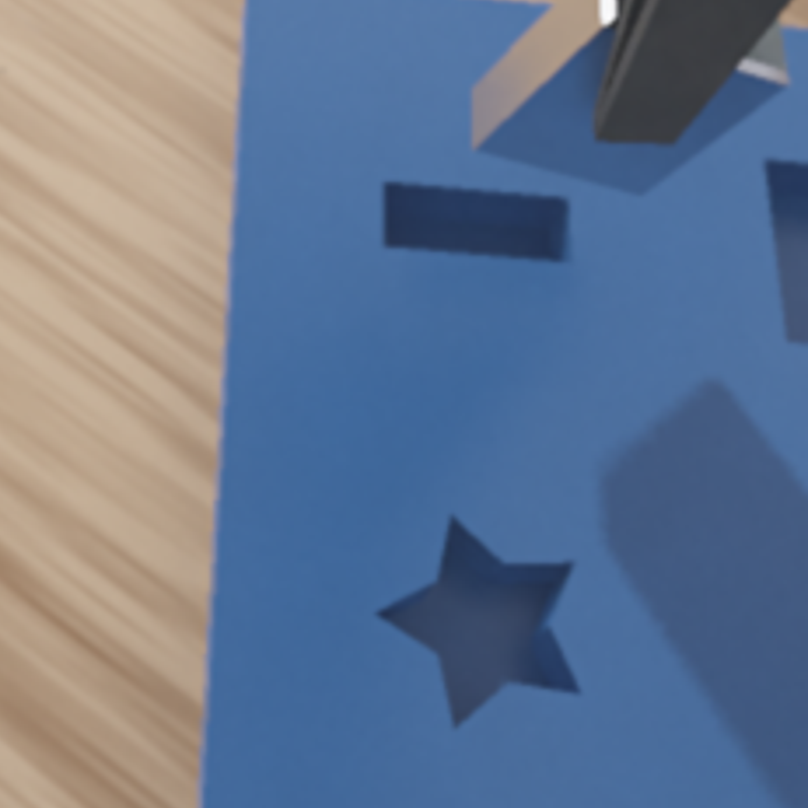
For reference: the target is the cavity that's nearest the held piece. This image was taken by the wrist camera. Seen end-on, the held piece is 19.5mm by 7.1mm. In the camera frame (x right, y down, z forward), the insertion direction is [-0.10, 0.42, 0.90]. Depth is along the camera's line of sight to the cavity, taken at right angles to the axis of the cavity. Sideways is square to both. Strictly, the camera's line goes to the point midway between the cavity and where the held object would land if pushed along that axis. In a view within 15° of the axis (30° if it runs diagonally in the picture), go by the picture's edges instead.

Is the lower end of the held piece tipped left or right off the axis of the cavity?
left
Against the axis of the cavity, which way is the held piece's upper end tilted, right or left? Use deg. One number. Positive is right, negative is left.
16
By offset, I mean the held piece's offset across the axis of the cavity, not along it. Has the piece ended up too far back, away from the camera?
Yes
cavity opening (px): [476, 221]
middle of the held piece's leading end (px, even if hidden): [553, 146]
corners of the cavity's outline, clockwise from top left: [382, 181], [568, 197], [572, 263], [382, 247]
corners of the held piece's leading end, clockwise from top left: [474, 100], [627, 144], [631, 192], [475, 149]
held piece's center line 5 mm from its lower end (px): [582, 121]
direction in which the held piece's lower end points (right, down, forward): [-0.38, 0.37, 0.85]
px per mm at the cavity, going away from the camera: 7.9
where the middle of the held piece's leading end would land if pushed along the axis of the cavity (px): [519, 212]
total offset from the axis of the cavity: 0.0050 m
